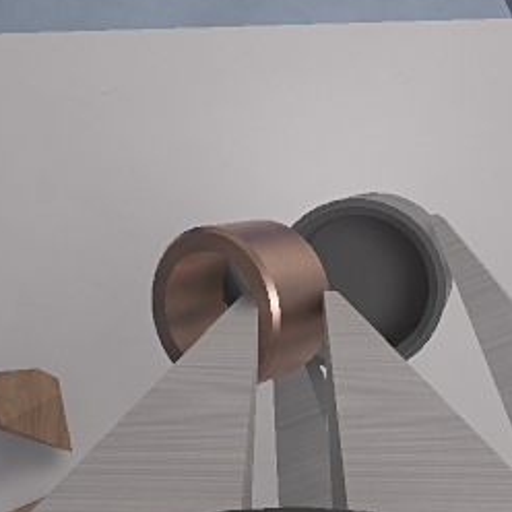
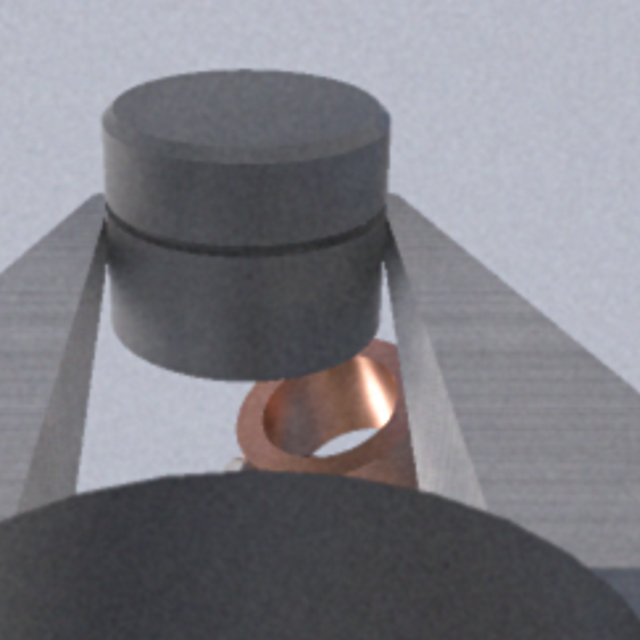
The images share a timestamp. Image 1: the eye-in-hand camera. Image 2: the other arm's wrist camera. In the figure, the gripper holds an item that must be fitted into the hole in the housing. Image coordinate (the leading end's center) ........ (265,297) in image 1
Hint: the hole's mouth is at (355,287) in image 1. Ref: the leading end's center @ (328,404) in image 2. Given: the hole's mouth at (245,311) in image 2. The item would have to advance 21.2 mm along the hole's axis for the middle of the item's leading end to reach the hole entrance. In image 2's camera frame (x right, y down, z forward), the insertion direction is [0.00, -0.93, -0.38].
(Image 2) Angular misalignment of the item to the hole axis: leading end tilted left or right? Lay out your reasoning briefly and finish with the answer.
Leading end at (328,404)
10 mm back along its center line: (346,445)
If it were straight, that would be at (327,453)
The difference has a component of 19.3 px right
At about 5.81 px/mm, that's 19.3 / 5.81 = 3.3 mm
Its rear end leans asin(3.3 / 10) = 19° that way, so its leading end points left
Answer: left
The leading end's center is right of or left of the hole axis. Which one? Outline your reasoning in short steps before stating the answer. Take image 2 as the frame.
Leading end at (328,404), hole at (245,311)
Gap along the axis ≈ 21.2 mm
Pushed straight in, it lands at (333,290)
Its miss has a component of 87.1 px right
Scale that way ≈ 6.32 px/mm
Offset = 87.1 / 6.32 = 13.8 mm
Answer: right
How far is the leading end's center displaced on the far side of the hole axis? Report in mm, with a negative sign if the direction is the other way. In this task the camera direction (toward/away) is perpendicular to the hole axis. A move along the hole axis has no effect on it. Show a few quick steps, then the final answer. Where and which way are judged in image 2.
Image 2: leading end at (328,404), hole at (245,311)
Image 1: leading end at (265,297), hole at (355,287)
Let g be the gap along the axis, d the offset away from image 2's camera, and s the offset to the right in image 2
s ≈ 13.8 mm
In image 2 it looks 15.4 mm out along the axis: 0.89 g - 0.46 d + 0.02 s = 15.4
In image 1 it looks -11.2 mm across the axis (down is positive): -0.97 d - 0.26 s = -11.2
Solving: g = 21.0 mm, d = 7.8 mm
Answer: 7.8
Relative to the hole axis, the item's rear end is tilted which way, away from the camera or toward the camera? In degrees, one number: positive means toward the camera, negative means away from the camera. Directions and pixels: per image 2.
-10
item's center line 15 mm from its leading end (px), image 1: (219,308)
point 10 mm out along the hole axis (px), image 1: (347,294)
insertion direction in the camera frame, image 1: [0.25, -0.16, 0.95]
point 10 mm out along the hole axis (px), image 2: (245,367)
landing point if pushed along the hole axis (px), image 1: (289,283)
